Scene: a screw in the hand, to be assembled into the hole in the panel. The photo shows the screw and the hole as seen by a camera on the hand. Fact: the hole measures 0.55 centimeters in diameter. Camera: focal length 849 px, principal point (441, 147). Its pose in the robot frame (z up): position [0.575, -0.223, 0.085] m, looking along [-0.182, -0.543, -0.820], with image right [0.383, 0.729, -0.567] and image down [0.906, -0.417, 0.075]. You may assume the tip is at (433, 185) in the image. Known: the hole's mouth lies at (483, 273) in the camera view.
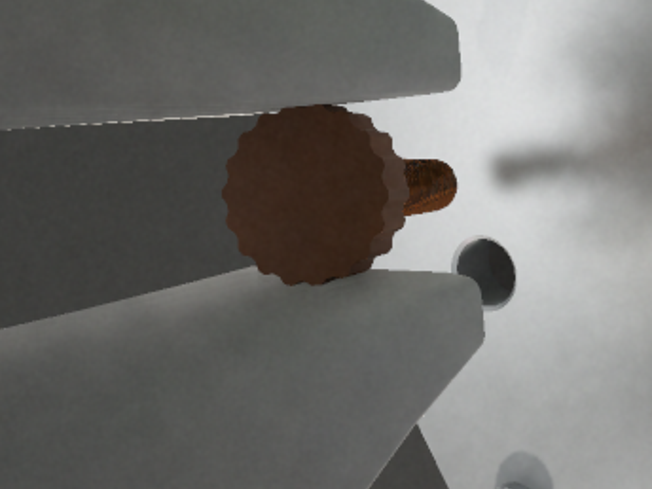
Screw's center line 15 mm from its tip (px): (349, 191)
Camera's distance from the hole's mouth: 6.8 cm
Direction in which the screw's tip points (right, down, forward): [0.32, 0.02, 0.95]
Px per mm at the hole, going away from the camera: 10.4
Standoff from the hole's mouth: 5 mm
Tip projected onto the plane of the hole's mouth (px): (469, 178)
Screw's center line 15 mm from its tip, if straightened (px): (290, 213)
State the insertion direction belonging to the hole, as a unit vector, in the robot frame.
[0.00, 0.00, -1.00]
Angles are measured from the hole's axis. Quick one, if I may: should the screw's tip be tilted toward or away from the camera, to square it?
Toward
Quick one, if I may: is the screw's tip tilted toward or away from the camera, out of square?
Away
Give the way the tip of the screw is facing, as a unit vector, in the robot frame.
[-0.03, -0.29, -0.96]
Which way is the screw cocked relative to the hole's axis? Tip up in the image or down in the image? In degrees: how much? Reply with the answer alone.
1 deg down
